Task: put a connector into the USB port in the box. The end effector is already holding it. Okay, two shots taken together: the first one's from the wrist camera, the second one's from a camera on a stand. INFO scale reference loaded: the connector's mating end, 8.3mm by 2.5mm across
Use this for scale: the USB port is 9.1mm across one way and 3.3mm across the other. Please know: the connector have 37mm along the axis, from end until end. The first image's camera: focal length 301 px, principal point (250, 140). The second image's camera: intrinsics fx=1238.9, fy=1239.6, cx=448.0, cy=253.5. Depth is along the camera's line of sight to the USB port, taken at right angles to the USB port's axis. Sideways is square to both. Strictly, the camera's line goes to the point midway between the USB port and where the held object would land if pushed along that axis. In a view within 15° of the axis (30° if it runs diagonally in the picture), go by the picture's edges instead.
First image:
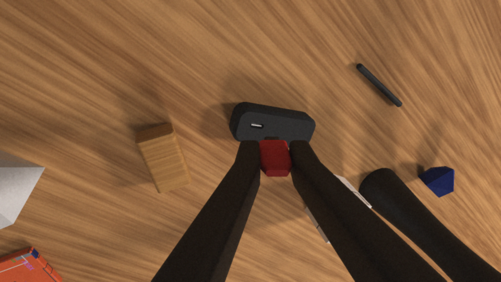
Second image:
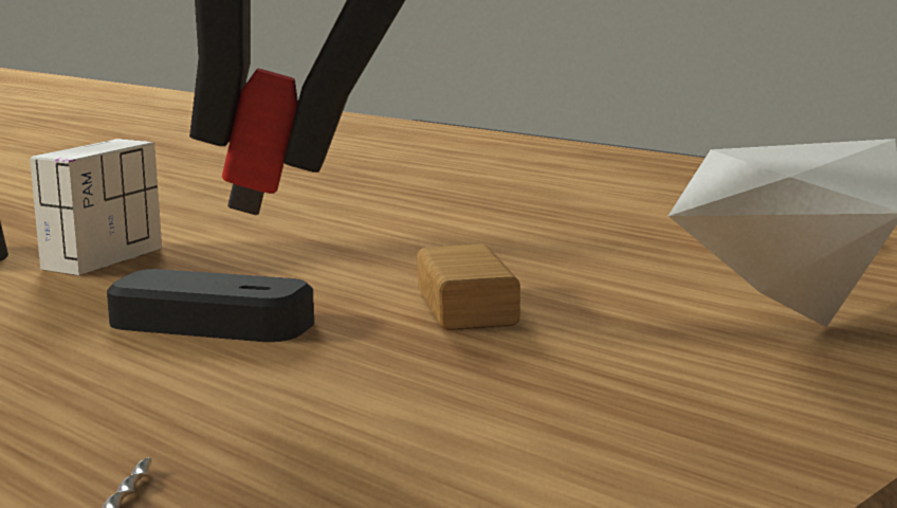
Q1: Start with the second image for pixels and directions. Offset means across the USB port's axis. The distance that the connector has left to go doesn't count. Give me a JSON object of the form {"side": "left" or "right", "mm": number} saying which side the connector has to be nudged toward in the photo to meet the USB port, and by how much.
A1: {"side": "right", "mm": 2}
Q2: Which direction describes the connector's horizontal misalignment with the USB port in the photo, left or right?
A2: Left
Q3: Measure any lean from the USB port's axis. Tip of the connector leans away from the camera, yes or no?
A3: Yes
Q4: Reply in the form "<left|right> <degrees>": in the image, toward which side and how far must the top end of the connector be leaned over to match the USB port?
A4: left 15
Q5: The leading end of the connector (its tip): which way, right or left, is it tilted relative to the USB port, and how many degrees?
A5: Left, 15°
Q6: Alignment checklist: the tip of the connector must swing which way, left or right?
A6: right
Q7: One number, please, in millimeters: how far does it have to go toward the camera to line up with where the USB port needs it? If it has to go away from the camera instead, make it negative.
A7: -2 mm
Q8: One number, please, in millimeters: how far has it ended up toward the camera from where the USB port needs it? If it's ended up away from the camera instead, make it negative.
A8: +2 mm
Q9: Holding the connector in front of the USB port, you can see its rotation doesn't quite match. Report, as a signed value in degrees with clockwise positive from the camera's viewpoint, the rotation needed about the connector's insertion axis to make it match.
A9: +16 degrees
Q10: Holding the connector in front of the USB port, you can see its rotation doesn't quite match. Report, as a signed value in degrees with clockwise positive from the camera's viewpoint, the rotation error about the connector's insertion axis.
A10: -16 degrees
